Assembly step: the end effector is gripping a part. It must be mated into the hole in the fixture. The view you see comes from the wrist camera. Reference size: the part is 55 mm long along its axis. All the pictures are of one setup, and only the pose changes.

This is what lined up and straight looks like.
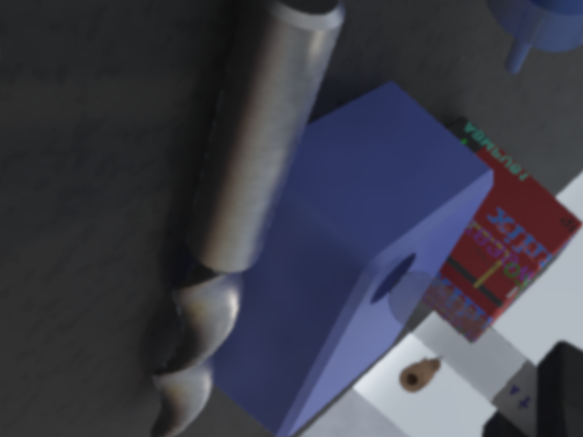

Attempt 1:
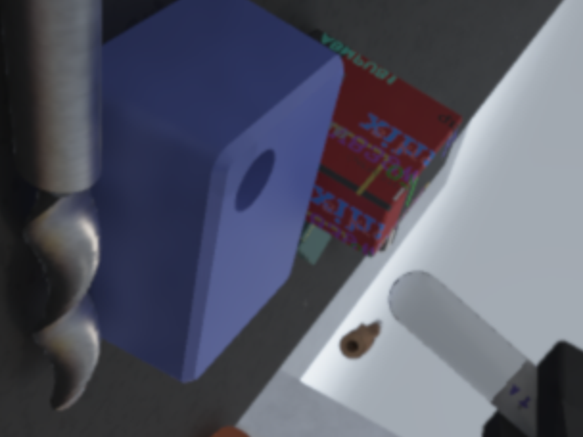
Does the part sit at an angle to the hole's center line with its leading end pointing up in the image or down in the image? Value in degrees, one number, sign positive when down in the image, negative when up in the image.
-11.2
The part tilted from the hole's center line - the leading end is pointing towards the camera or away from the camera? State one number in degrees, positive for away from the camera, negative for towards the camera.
3.4
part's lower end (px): (396, 281)
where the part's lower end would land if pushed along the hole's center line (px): (254, 198)
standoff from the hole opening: 29.4 mm

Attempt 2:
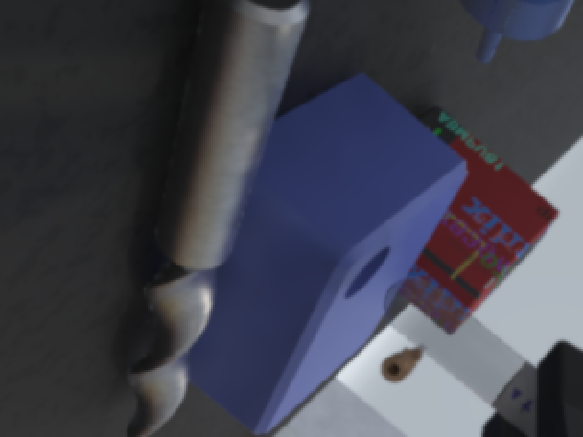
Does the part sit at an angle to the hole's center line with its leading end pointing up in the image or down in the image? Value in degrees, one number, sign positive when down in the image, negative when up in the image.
1.4
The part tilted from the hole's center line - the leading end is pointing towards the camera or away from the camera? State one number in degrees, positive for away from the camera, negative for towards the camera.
-1.7
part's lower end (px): (390, 288)
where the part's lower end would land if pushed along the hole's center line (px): (368, 269)
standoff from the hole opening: 5.2 mm

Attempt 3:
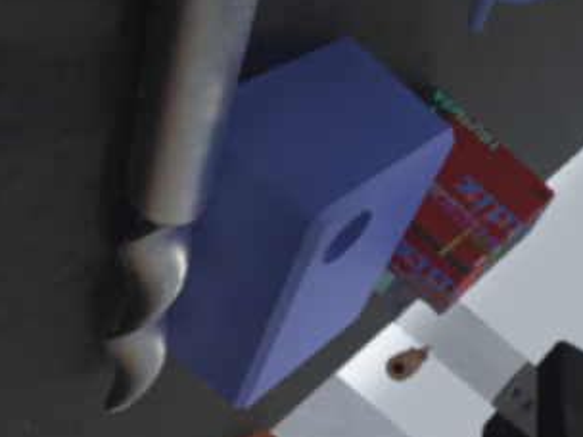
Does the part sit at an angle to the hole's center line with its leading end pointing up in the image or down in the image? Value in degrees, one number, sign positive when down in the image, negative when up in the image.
1.2
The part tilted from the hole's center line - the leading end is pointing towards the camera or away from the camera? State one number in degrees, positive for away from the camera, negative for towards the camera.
-3.9
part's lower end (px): (393, 284)
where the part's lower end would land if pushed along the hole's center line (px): (346, 243)
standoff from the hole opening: 11.2 mm

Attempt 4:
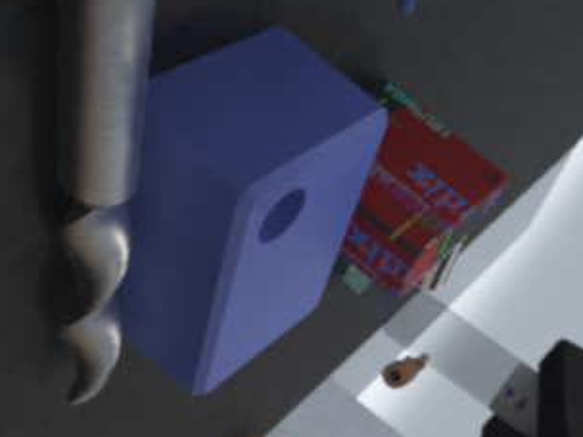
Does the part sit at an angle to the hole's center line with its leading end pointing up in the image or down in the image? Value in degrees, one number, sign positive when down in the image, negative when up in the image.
3.0
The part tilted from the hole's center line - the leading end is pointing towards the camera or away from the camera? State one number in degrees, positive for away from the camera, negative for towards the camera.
2.2
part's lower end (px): (385, 298)
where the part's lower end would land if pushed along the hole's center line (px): (286, 219)
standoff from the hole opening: 23.8 mm

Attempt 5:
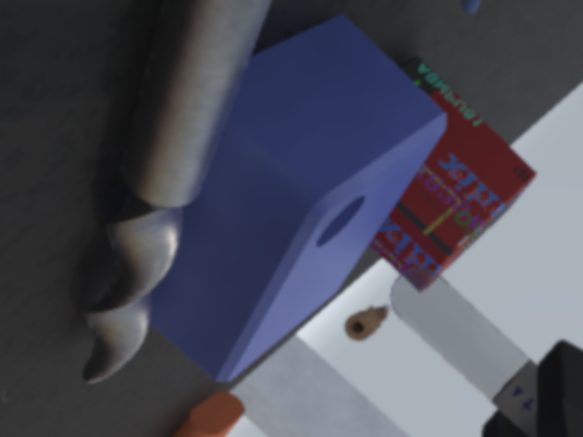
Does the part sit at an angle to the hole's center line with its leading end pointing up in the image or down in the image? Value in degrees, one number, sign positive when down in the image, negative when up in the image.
0.4
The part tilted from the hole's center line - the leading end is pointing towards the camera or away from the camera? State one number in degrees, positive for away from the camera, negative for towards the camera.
0.4
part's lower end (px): (398, 277)
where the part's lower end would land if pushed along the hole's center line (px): (339, 222)
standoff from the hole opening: 14.2 mm

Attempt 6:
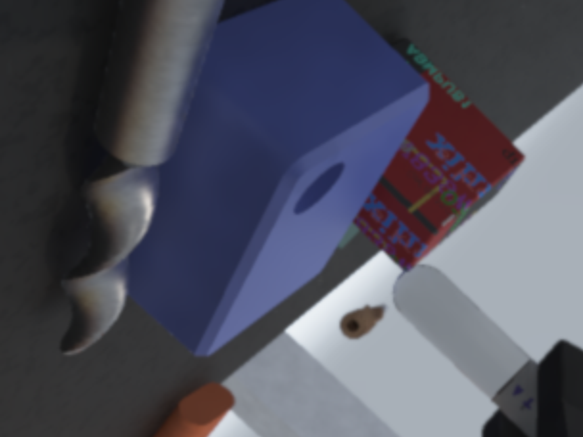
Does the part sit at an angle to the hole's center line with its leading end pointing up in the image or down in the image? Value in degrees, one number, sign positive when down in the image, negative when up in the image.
0.0
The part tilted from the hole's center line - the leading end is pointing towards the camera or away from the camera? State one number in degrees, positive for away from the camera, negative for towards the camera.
0.0
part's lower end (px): (401, 274)
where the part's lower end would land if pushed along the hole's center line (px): (317, 193)
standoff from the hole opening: 20.6 mm
